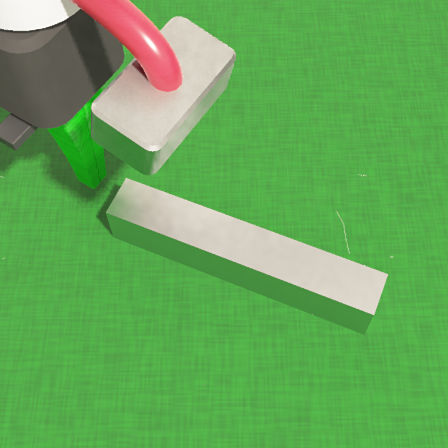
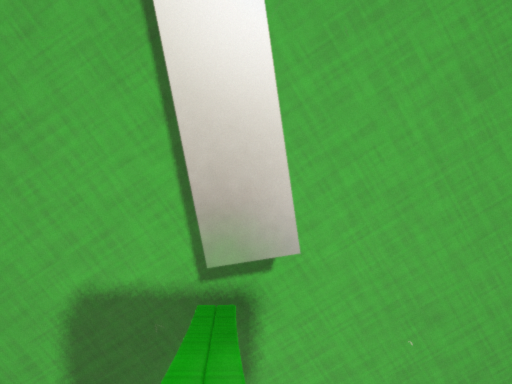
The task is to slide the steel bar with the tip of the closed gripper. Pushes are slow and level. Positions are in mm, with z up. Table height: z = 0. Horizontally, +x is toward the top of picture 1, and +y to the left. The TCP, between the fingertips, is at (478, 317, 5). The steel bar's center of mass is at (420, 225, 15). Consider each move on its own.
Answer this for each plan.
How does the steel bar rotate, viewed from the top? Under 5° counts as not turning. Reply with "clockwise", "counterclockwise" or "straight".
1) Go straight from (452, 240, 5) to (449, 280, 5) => counterclockwise
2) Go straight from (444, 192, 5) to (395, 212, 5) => clockwise
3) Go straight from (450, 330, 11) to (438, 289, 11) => straight
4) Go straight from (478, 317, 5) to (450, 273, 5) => straight
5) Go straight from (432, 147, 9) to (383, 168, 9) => clockwise
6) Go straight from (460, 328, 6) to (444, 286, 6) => straight
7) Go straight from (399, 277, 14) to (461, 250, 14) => clockwise
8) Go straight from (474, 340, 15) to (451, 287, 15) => straight
